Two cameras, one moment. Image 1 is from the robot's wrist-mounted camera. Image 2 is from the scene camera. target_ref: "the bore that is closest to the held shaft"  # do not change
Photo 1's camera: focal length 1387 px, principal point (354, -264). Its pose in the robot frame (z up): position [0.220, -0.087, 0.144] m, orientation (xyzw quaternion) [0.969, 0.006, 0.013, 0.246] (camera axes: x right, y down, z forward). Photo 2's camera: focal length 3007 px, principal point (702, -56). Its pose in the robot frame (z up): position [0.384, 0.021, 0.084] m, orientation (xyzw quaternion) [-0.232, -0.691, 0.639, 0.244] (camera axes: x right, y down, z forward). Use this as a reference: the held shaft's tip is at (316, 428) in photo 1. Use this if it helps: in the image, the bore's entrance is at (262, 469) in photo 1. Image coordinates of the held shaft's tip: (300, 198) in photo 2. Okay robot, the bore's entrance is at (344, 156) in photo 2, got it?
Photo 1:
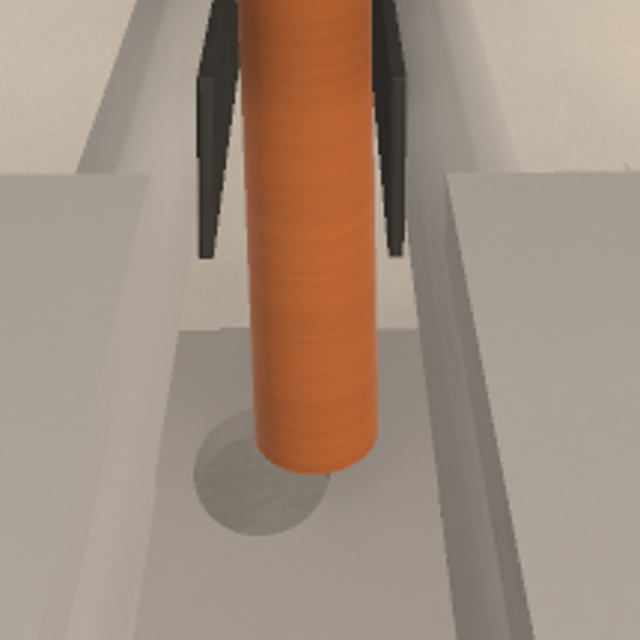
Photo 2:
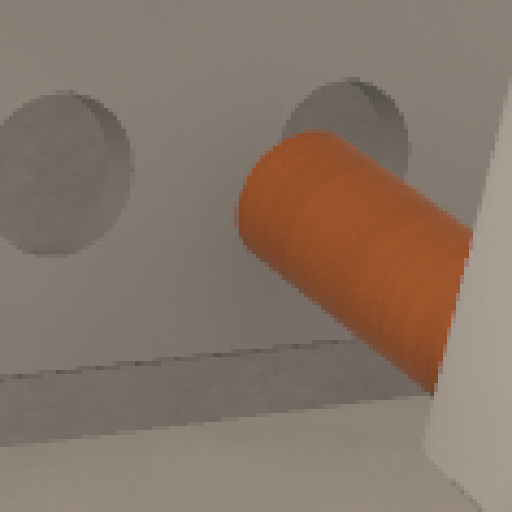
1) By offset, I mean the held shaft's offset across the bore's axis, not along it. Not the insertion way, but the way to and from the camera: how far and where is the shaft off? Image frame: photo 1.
4 mm too far from the camera

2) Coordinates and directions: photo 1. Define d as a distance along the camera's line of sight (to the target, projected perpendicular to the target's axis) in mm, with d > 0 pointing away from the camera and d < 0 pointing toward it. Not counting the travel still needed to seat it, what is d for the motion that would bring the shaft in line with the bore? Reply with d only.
-4
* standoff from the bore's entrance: 2 mm
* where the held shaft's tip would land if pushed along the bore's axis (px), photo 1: (316, 440)
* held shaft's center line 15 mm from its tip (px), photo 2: (380, 257)
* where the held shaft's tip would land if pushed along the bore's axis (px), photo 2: (289, 195)

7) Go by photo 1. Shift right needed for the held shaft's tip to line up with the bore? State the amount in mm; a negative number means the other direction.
-7

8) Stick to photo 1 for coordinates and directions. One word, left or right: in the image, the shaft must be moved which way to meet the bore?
left
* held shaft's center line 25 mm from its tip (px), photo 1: (311, 245)

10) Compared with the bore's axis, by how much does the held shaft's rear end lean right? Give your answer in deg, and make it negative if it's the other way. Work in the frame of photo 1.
-1

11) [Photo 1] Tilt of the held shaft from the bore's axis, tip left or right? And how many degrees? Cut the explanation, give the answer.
1 degree right
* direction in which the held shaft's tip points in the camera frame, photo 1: [0.02, 0.97, 0.23]
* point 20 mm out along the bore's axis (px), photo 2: (452, 182)
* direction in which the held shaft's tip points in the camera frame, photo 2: [-0.62, -0.34, 0.71]

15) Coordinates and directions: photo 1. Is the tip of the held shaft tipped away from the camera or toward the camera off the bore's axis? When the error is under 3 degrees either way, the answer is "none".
toward

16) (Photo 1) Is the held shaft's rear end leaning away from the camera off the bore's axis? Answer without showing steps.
yes

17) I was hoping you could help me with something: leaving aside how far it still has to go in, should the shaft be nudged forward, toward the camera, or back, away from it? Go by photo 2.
back
